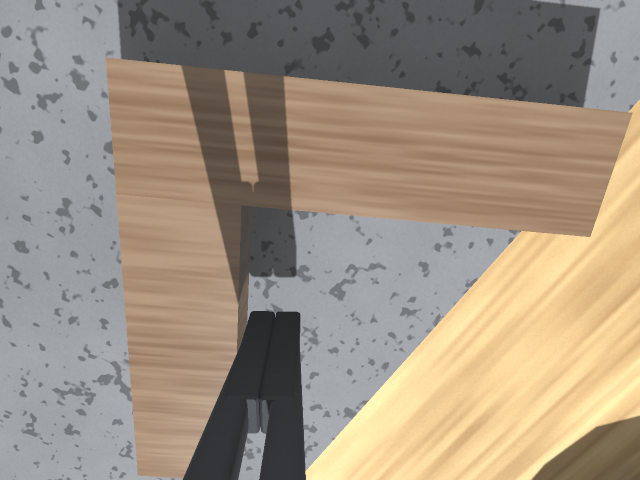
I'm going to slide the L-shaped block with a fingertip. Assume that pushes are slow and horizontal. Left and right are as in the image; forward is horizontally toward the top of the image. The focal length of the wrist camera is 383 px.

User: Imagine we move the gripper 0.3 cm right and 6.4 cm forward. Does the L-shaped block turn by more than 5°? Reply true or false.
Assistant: false
